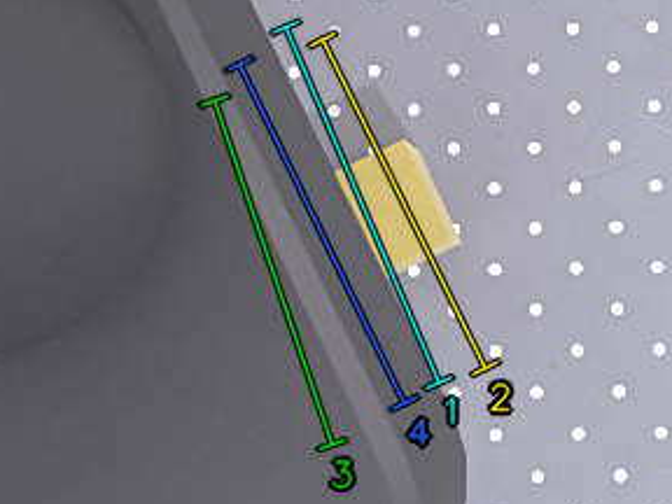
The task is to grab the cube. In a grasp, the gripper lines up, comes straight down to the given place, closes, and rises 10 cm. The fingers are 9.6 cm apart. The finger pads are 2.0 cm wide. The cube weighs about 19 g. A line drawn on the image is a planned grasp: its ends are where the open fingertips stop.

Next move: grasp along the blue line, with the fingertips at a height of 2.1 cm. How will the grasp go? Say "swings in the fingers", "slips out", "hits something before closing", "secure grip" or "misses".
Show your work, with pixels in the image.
Open fingertips: (239, 64) and (404, 403)
Way in: clear.
The fingers overlap it by 0.6 cm from their tips.
Width at the pads: 2.6 cm
Once gripped, the pads press on it head-on.
Weight: about 19 g
Center of mass: (385, 215), 1.1 cm horizontally from the middle of where it's gripped
The pads can hold that.
Answer: secure grip
